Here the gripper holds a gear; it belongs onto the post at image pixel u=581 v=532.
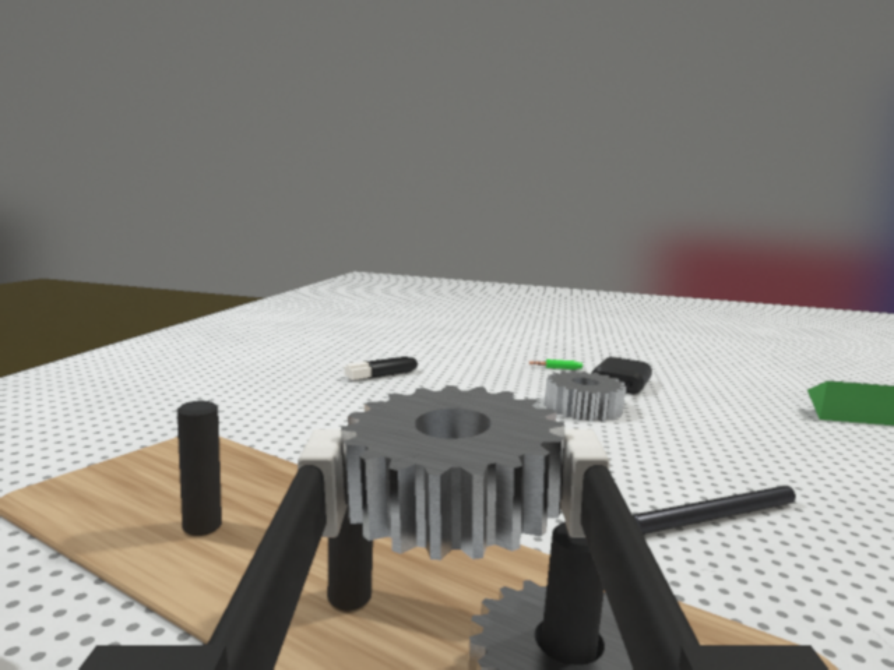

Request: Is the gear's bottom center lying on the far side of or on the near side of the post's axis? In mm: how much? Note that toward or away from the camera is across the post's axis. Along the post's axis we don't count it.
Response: 5.4 mm to the near side
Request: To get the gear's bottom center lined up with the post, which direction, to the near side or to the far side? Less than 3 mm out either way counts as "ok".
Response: far side
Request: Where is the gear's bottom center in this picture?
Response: x=453, y=495
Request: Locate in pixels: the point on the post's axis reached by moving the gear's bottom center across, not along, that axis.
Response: x=585, y=499
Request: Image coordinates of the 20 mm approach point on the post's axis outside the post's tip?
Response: x=590, y=454
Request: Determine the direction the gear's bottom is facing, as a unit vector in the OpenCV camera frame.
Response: [0.01, 0.96, 0.26]
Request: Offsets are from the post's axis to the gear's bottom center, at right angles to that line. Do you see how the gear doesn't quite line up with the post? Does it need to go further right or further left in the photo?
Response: It needs to go further right.
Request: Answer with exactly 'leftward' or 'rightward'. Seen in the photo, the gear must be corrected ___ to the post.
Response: rightward
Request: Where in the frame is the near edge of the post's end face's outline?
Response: x=582, y=545
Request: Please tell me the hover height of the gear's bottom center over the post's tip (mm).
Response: 8.4
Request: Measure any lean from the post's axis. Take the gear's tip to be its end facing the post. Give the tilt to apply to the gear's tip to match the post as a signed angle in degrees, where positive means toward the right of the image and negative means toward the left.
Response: -3°
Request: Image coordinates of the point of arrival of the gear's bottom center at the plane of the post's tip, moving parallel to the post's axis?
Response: x=451, y=527
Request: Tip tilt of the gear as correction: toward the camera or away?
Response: As correction, the tip should be tilted 3° toward the camera.
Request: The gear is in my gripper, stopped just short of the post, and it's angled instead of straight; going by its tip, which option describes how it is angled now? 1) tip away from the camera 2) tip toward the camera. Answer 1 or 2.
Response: 1
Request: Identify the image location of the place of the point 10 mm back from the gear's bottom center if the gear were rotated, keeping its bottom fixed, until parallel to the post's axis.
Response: x=455, y=455
